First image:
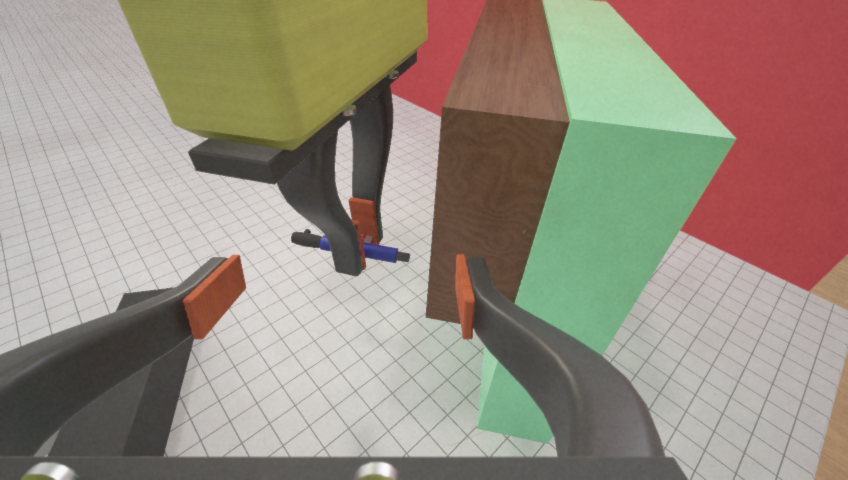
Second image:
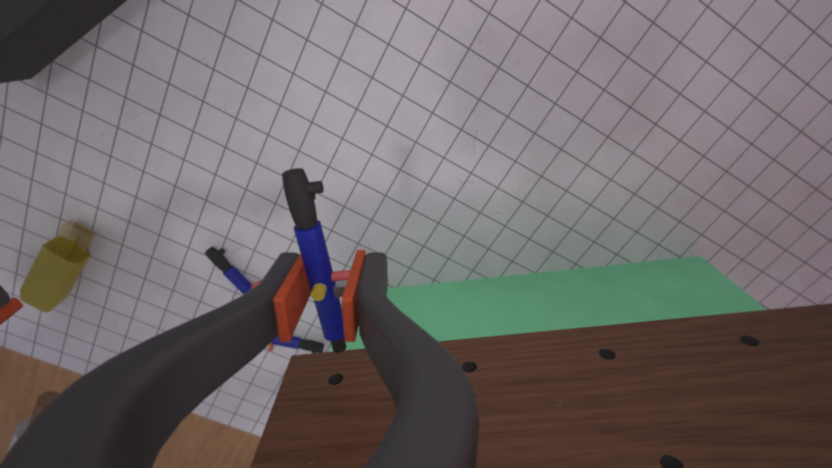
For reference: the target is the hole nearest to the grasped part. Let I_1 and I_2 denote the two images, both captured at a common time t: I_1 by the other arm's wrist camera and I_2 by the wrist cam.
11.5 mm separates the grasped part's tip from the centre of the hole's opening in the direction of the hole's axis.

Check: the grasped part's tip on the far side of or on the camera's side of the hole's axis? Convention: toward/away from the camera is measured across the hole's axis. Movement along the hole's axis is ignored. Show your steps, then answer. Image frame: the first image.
The first image: tip at (409, 258), hole at (434, 268)
The second image: tip at (339, 348), hole at (335, 379)
Let g be the gap along the axis, d the offset away from the first image's camera, and s the offset downward in the first image
s ≈ -2.5 mm
In the first image it looks 11.3 mm out along the axis: 1.0 g - 0.08 d = 11.3
In the second image it looks 3.3 mm across the axis (right is positive): 0.91 d - 0.41 s = 3.3
Solving: g = 11.5 mm, d = 2.5 mm
Answer: far side
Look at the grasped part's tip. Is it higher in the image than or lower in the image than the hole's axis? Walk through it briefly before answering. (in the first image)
Tip at (409, 258), hole at (434, 268)
Gap along the axis ≈ 11.5 mm
Pushed straight in, it lands at (435, 262)
Its miss has a component of 5.9 px up in the image
Scale that way ≈ 2.38 px/mm
Offset = 5.9 / 2.38 = 2.5 mm
Answer: higher
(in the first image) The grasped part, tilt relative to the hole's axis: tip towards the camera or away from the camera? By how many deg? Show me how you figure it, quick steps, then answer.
Tip at (409, 258)
50 mm back along its center line: (298, 238)
If it were straight, that would be at (299, 239)
The difference has a component of 0.4 px towards the camera
At about 0.98 px/mm, that's 0.4 / 0.98 = 0.4 mm
Its tail end leans asin(0.4 / 50) = 0° that way
Answer: 0°
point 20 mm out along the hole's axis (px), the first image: (387, 260)
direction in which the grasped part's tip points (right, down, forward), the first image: [0.98, 0.17, -0.11]
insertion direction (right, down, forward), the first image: [0.98, 0.16, -0.11]
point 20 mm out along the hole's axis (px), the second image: (320, 325)
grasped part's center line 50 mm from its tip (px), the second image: (295, 182)
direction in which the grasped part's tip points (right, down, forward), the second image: [0.12, 0.88, 0.45]
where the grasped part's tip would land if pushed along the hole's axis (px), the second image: (347, 378)
